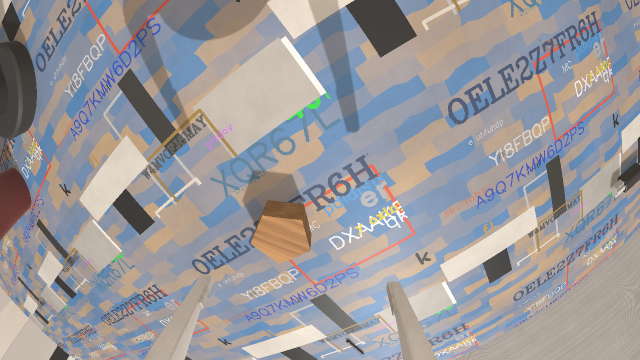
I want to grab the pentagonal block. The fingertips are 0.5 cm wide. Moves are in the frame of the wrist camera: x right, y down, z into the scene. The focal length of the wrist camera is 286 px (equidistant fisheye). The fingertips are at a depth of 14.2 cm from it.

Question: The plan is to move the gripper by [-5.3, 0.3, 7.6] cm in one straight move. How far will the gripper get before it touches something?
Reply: About 8.2 cm
